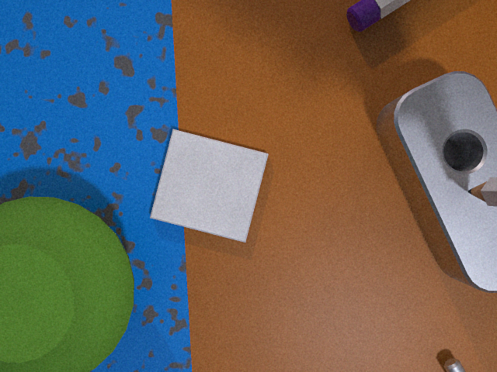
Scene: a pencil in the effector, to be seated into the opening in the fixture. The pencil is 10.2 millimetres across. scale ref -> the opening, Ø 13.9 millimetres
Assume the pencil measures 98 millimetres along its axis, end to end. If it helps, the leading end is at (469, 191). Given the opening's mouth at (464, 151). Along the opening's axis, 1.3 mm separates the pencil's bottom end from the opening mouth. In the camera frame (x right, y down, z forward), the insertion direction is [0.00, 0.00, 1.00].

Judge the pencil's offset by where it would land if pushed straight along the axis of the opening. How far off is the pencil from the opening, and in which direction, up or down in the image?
13.9 mm down
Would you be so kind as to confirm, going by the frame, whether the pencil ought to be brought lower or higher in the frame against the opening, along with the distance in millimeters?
Higher, 13.9 mm
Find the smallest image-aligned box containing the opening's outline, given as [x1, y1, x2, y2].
[444, 131, 484, 171]
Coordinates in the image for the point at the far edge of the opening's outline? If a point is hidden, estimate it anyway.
(484, 150)
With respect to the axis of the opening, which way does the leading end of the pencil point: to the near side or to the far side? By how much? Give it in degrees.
0 deg
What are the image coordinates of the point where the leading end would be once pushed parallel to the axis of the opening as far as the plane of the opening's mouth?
(467, 191)
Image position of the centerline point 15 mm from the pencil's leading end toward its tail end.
(493, 192)
